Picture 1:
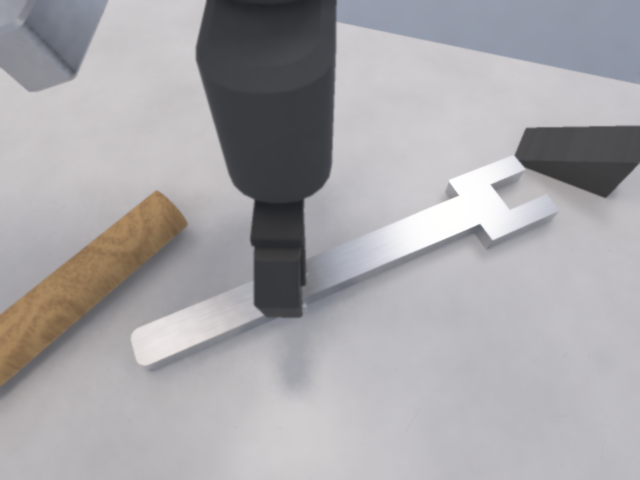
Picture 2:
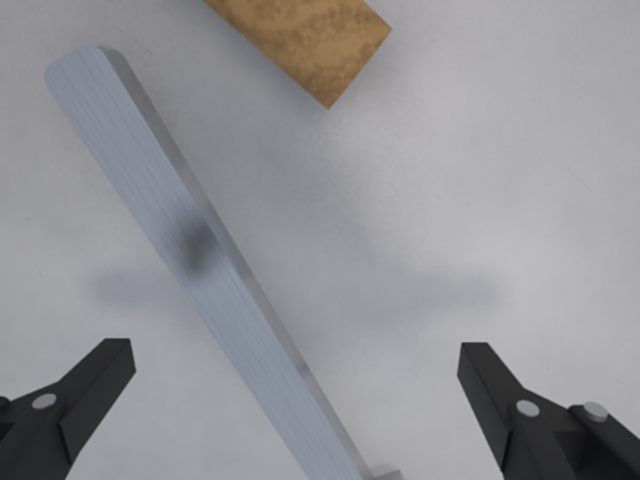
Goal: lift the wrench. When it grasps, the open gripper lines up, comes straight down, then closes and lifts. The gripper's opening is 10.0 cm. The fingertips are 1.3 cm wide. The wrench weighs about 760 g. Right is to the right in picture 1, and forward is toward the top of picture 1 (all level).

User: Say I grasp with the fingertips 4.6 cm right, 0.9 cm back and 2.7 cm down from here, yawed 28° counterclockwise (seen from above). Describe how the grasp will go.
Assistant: The fingers miss it, and close on air.
